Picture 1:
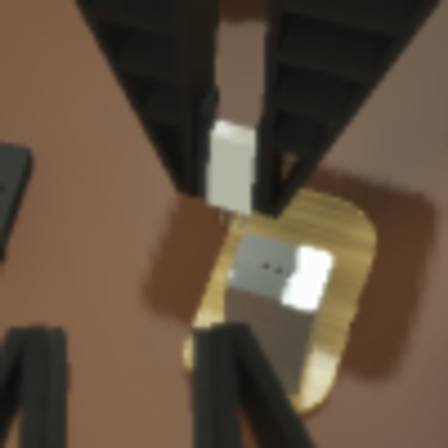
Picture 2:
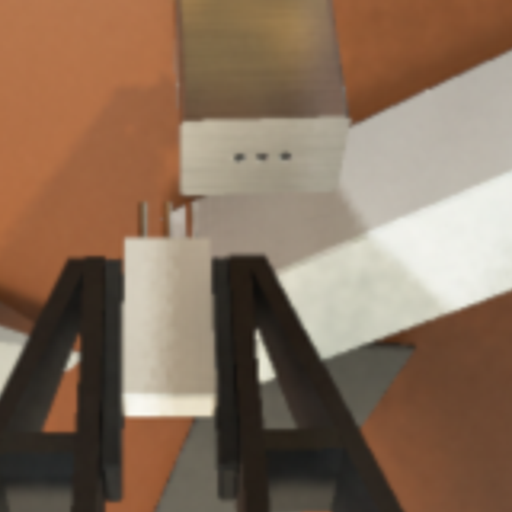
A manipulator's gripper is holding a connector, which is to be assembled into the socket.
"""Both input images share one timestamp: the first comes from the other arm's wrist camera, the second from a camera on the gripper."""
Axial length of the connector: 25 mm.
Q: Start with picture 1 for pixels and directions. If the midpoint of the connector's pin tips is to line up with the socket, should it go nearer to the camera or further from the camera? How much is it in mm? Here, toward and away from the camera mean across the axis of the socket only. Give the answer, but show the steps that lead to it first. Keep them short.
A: Picture 1: tip at [230, 223], socket at [278, 269]
Picture 2: tip at [166, 204], socket at [262, 157]
Let g be the gap along the axis, d the offset away from picture 1's camera, and s the offset to the right in picture 1
s ≈ -10.1 mm
In picture 1 it looks 7.8 mm out along the axis: 0.52 g + 0.85 d + 0.03 s = 7.8
In picture 2 it looks 3.9 mm out along the axis: 0.78 g - 0.62 d - 0.07 s = 3.9
Solving: g = 7.9 mm, d = 4.7 mm
Answer: 4.7 mm nearer

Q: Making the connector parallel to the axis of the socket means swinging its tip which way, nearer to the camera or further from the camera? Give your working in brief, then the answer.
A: If it were straight, the connector would be seen about 34° from end-on
It's seen about 39° from end-on
Its rear end leans 39 - 34 = 5° further from the camera, so its tip points nearer to the camera
Answer: Further
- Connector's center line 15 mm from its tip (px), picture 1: [234, 171]
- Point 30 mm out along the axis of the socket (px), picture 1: [289, 180]
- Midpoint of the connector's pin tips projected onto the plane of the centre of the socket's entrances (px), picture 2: [164, 147]
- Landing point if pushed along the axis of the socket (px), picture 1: [229, 245]

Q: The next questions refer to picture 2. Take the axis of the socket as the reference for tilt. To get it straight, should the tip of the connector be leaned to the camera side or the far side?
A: Lean it 6° to the camera side.
